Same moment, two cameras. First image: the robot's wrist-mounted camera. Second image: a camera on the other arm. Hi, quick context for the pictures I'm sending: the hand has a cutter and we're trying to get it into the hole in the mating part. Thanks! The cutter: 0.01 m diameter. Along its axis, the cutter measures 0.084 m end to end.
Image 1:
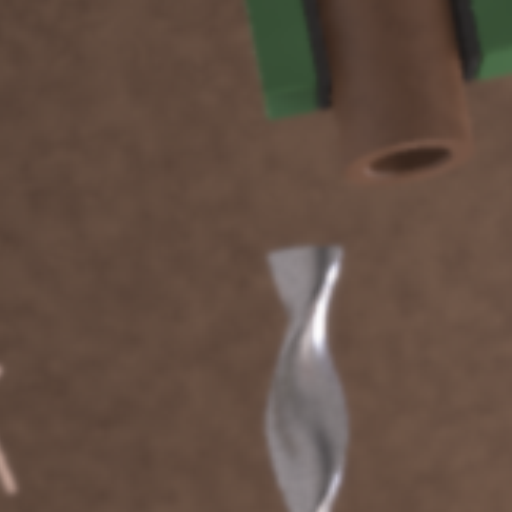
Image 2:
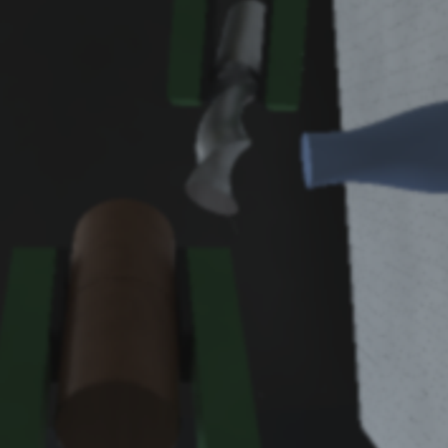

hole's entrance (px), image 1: x=408, y=163
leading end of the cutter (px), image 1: x=304, y=252
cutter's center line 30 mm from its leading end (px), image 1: x=308, y=496
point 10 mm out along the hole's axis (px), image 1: x=422, y=242
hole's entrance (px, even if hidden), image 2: x=124, y=241
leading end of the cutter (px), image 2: x=211, y=198
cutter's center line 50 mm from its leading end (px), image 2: x=236, y=77
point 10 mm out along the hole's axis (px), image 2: x=125, y=210
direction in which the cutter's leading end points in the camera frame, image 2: [-0.17, 0.57, -0.80]
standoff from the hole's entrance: 9 mm
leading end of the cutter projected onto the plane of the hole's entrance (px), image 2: x=214, y=228
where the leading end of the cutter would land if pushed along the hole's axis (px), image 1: x=291, y=175

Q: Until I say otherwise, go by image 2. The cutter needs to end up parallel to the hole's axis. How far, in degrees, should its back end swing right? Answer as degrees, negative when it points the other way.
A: -9

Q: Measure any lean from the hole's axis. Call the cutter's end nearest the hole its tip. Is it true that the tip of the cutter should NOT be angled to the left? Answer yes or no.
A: yes

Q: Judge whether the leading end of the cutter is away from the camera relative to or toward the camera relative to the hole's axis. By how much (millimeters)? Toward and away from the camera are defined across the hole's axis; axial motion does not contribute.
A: toward, 2 mm

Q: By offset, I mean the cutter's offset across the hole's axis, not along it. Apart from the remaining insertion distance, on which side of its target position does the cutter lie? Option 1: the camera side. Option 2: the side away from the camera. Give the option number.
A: 1
